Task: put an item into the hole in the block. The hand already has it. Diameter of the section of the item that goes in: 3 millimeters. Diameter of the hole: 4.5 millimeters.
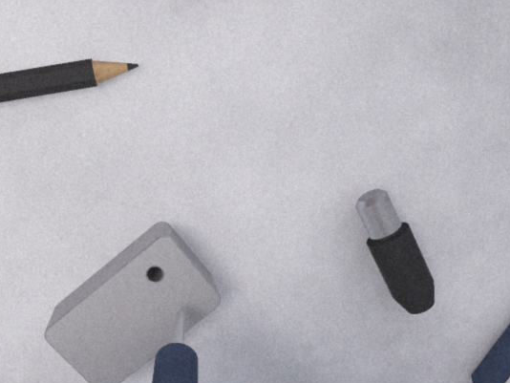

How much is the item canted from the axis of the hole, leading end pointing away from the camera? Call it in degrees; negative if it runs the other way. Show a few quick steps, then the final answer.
Leading end at (180, 309)
30 mm back along its center line: (175, 370)
If it were straight, that would be at (188, 353)
The difference has a component of 15.6 px away from the camera
At about 3.92 px/mm, that's 15.6 / 3.92 = 4.0 mm
Its rear end leans asin(4.0 / 30) = 8° that way, so its leading end points towards the camera
Final answer: -8
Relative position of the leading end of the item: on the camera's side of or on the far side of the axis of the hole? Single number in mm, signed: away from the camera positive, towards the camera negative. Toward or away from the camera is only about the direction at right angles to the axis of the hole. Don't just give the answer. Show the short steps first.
Leading end at (180, 309), hole at (155, 274)
Gap along the axis ≈ 5.0 mm
Pushed straight in, it lands at (179, 303)
Its miss has a component of 31.7 px away from the camera
Scale that way ≈ 3.37 px/mm
Offset = 31.7 / 3.37 = 9.4 mm
Final answer: 9.4
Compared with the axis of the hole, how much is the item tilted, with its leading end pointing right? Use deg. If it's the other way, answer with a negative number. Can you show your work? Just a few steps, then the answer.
Leading end at (180, 309)
30 mm back along its center line: (175, 370)
If it were straight, that would be at (188, 353)
The difference has a component of 14.8 px left
At about 4.33 px/mm, that's 14.8 / 4.33 = 3.4 mm
Its rear end leans asin(3.4 / 30) = 7° that way, so its leading end points right
Final answer: 7
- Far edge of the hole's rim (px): (156, 282)
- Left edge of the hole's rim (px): (147, 275)
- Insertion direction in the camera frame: [-0.11, -0.34, 0.93]
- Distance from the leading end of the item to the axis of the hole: 11.0 mm
